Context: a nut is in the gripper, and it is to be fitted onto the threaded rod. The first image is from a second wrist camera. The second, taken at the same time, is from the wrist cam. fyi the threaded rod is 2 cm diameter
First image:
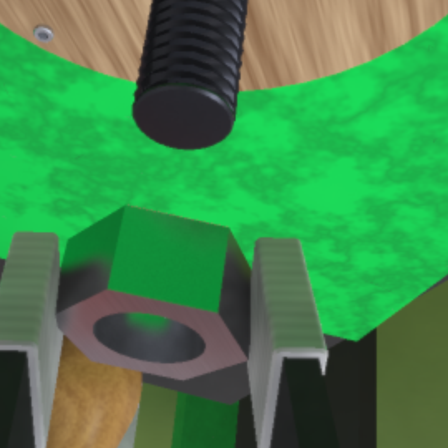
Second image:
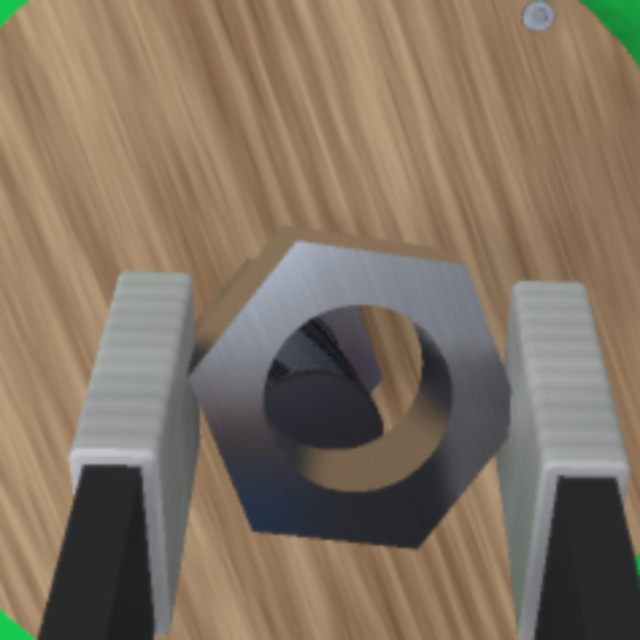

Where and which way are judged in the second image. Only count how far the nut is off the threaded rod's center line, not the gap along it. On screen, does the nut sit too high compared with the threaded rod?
Yes
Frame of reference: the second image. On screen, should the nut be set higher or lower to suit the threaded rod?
lower
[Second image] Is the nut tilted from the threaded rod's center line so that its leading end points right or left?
left
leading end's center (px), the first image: (163, 258)
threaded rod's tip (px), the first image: (182, 121)
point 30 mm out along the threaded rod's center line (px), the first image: (162, 260)
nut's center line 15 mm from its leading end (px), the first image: (150, 329)
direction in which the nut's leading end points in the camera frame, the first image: [0.16, -0.85, 0.50]
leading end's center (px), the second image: (337, 367)
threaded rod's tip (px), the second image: (314, 439)
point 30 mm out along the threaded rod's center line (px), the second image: (337, 498)
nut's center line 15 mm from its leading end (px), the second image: (356, 395)
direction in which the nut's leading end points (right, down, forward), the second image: [-0.13, -0.16, 0.98]
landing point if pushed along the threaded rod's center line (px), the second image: (320, 338)
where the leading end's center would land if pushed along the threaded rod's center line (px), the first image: (176, 163)
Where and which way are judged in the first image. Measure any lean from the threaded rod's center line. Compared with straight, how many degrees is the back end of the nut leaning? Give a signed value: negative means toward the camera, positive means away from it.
-2°
